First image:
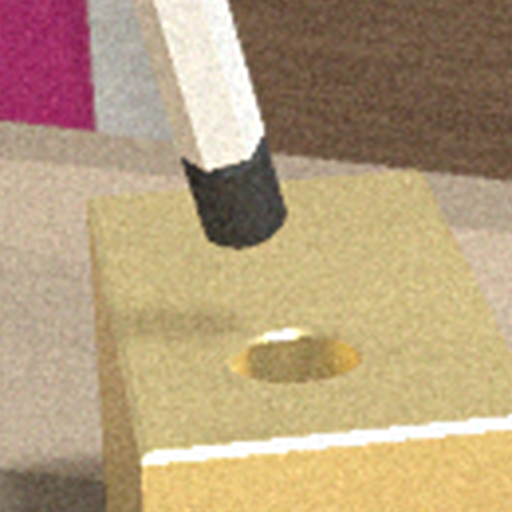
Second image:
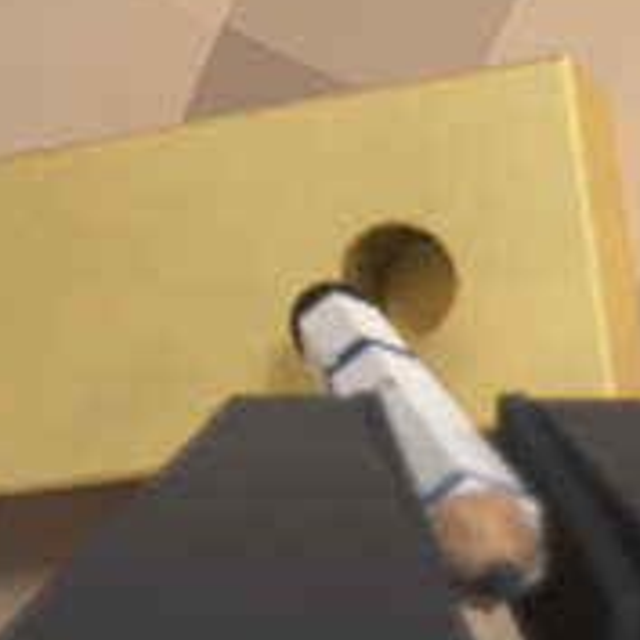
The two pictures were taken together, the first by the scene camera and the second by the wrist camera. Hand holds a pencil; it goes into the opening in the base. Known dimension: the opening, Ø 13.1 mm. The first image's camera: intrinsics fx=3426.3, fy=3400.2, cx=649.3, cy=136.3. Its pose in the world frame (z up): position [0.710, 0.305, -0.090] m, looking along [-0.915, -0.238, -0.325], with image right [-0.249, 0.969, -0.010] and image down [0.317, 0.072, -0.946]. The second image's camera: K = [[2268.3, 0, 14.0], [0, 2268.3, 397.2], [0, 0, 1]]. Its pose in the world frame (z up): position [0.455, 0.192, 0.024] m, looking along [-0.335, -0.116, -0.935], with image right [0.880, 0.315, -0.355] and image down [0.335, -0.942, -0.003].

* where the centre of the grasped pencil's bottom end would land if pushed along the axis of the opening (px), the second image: [355, 324]

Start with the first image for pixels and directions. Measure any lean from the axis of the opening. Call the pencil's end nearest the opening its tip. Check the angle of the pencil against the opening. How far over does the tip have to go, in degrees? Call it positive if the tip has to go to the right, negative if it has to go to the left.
-11°

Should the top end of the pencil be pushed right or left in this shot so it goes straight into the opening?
Right.

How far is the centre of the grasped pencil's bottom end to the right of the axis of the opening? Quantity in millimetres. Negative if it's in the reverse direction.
-4.4

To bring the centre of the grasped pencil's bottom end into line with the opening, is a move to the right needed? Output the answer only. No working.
yes
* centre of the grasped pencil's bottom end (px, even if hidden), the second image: [329, 320]
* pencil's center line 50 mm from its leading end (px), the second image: [383, 401]
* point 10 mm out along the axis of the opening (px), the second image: [378, 278]
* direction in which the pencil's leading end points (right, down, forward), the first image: [0.16, 0.78, 0.61]
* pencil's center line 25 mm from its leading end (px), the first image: [189, 35]

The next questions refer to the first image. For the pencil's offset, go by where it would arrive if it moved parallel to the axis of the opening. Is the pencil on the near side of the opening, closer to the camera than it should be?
No

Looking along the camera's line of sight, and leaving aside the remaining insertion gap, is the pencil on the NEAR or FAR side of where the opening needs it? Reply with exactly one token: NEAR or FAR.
FAR
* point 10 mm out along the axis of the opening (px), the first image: [292, 266]
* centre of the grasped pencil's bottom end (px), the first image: [247, 228]
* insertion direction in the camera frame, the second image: [0.35, 0.00, 0.93]
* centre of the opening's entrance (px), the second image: [396, 282]
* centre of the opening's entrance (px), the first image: [296, 356]
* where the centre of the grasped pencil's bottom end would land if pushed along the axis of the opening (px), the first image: [253, 341]

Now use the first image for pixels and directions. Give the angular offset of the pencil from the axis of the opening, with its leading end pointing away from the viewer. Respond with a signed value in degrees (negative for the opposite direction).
+18

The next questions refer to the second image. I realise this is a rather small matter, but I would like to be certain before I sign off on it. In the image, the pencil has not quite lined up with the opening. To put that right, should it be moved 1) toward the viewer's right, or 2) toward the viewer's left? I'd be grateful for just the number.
1

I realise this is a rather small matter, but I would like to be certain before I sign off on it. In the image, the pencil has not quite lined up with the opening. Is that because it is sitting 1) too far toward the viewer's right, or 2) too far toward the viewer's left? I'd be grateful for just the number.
2
